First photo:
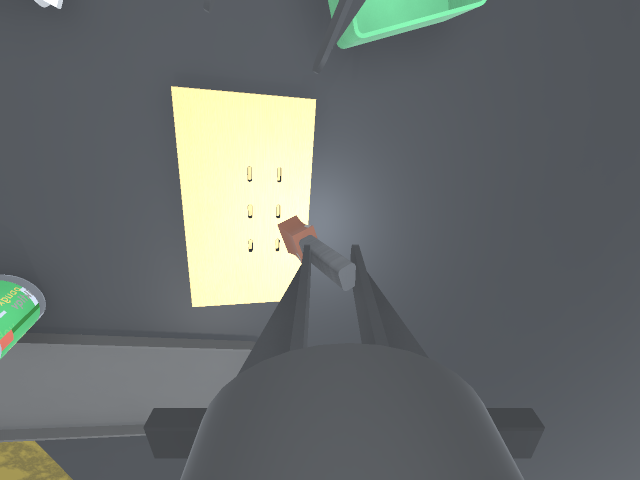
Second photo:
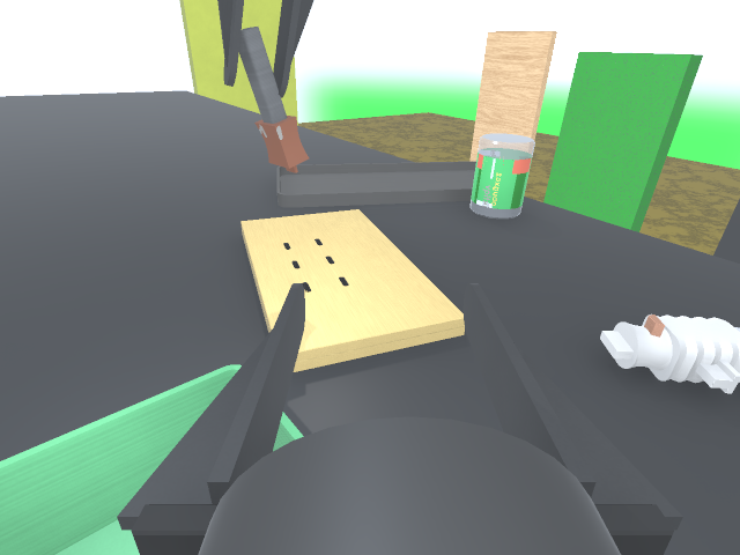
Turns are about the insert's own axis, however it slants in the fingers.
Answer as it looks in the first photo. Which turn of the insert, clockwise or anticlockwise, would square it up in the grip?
Clockwise
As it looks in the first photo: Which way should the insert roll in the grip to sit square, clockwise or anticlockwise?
Clockwise
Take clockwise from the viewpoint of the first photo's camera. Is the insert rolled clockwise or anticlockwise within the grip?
Anticlockwise
